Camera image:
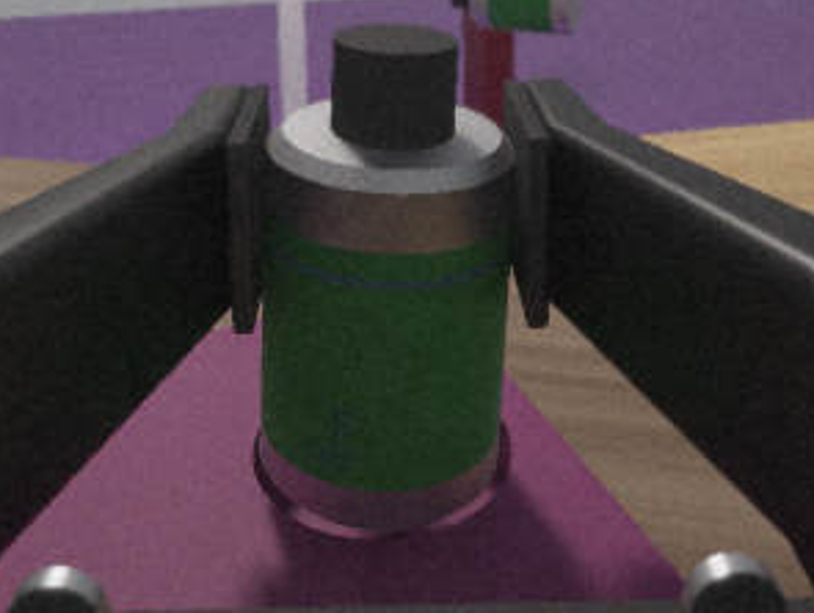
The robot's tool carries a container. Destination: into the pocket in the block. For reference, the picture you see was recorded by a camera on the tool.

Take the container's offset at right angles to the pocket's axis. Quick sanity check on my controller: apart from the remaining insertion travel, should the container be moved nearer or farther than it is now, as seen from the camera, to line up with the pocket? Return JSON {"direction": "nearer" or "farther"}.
{"direction": "farther"}
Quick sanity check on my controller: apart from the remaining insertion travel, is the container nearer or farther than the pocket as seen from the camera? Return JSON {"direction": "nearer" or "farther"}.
{"direction": "nearer"}
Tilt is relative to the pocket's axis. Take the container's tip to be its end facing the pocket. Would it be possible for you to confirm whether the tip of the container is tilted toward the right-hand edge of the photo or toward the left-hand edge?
It is tilted toward the left-hand edge.
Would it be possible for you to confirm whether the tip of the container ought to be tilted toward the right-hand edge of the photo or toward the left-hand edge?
It ought to be tilted toward the right-hand edge.
